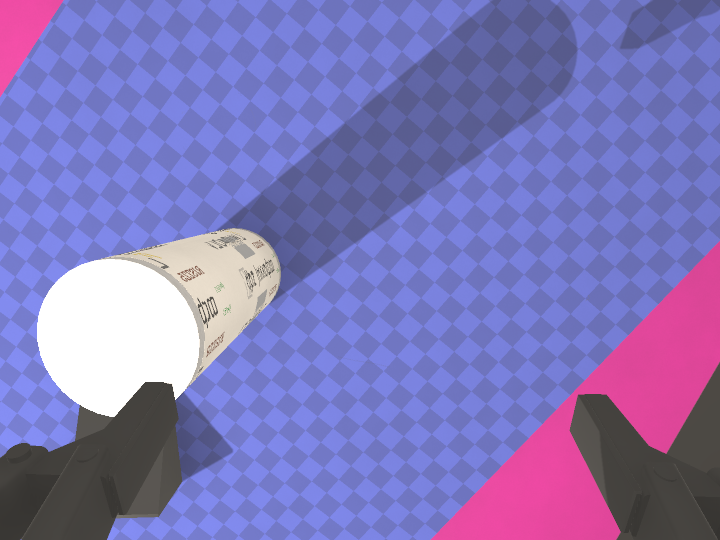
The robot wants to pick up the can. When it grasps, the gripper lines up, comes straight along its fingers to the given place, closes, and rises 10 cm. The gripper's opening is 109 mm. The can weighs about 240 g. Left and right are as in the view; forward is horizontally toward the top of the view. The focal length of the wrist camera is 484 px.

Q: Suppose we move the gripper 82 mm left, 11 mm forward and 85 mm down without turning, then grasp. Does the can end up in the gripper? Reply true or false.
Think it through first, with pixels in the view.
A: Open fingertips: (73, 295) and (312, 300)
Their height above the table: 71 mm
Way in: clear.
The fingers overlap it by 67 mm from their tips.
Width at the pads: 52 mm
Once gripped, the pads press on it head-on.
Weight: about 240 g
Center of mass: (195, 296)
The pads can hold that.
Answer: true
